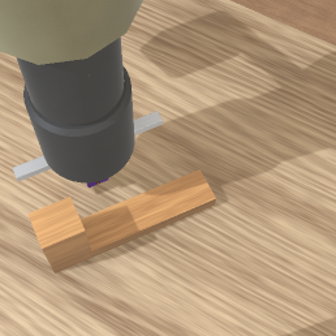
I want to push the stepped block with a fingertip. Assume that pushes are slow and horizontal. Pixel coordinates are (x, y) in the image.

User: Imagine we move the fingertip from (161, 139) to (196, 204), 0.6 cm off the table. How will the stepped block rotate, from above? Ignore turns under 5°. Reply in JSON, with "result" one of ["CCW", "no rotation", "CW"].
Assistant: {"result": "CW"}
